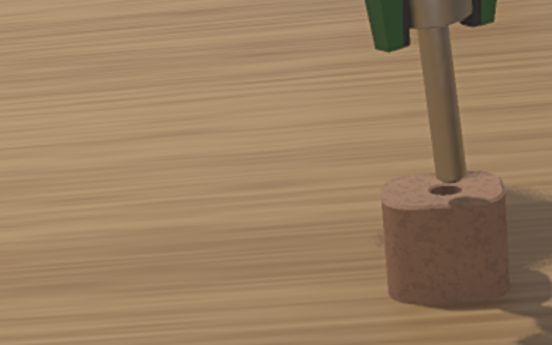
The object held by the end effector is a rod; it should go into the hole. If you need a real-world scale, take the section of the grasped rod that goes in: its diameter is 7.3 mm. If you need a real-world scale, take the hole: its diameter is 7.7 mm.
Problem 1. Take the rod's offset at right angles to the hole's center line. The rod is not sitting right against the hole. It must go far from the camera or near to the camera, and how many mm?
Far from the camera, by 8.2 mm.
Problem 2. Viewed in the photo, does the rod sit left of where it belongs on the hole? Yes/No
No
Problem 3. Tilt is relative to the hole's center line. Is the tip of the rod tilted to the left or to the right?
The tip is tilted to the right.
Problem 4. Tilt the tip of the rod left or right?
Left
